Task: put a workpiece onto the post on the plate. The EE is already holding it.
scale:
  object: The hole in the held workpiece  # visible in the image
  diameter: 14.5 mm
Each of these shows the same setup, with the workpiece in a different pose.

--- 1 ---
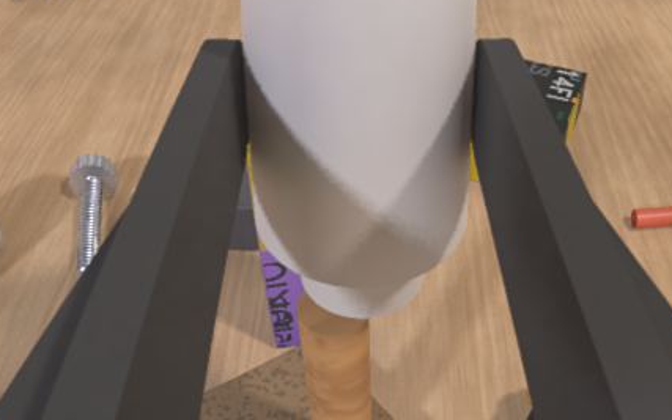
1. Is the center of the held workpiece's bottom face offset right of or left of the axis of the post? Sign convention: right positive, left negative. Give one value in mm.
5.9
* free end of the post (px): (332, 307)

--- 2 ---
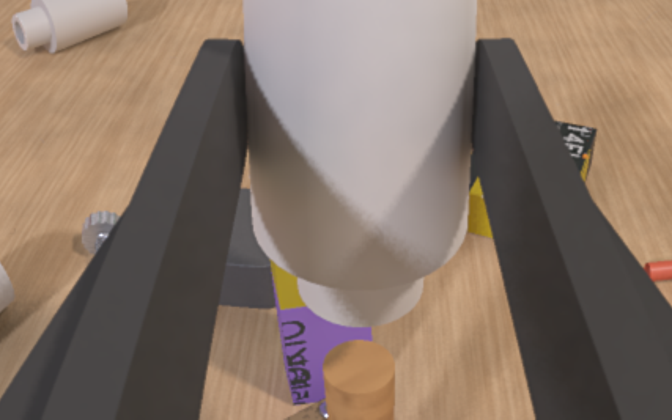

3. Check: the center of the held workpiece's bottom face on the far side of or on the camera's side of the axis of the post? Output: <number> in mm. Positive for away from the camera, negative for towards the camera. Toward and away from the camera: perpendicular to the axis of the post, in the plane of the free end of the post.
3.2

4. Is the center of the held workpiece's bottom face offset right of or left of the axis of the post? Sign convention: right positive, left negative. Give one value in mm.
0.9
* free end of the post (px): (358, 366)

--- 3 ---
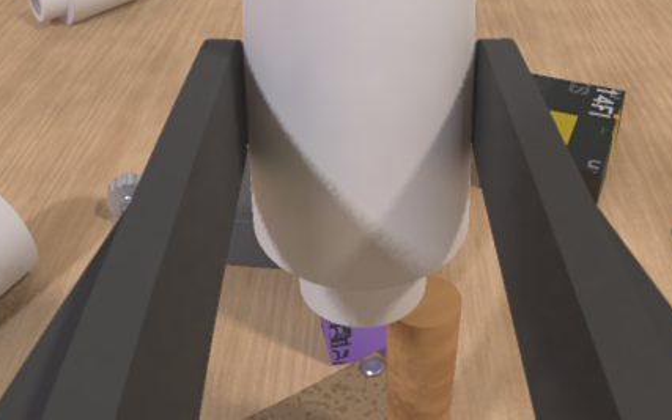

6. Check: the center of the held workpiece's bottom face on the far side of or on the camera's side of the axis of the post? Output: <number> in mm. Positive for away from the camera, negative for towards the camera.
-1.4

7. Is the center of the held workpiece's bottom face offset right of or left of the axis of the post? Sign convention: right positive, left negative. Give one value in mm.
-11.4
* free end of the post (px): (424, 299)
